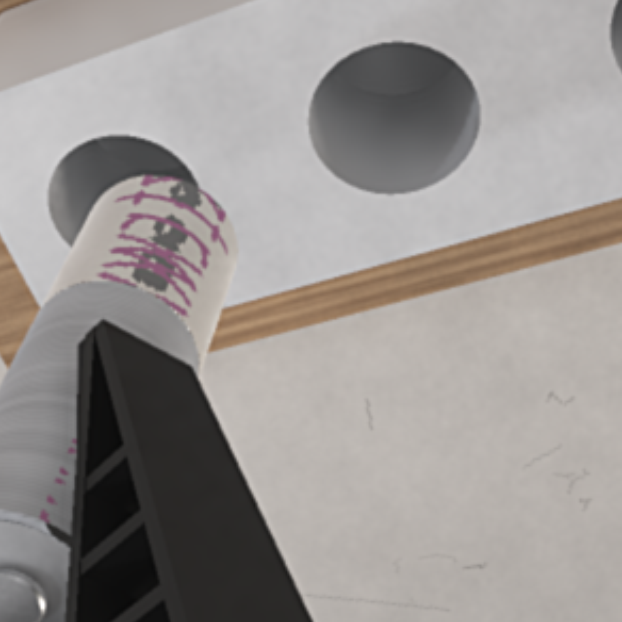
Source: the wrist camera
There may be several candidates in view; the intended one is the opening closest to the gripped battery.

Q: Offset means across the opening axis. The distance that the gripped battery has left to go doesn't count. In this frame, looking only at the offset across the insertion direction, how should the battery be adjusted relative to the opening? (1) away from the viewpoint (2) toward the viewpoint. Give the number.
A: 1
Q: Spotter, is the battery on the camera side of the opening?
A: Yes
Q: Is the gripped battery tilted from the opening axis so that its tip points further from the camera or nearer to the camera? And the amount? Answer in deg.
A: 1° further
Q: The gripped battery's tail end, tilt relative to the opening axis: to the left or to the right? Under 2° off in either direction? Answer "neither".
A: Left
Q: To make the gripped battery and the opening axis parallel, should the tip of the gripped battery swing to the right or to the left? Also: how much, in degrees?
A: 5° left
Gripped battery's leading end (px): [161, 244]
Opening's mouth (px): [124, 205]
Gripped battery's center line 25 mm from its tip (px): [118, 344]
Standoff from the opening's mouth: 22 mm
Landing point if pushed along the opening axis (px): [180, 164]
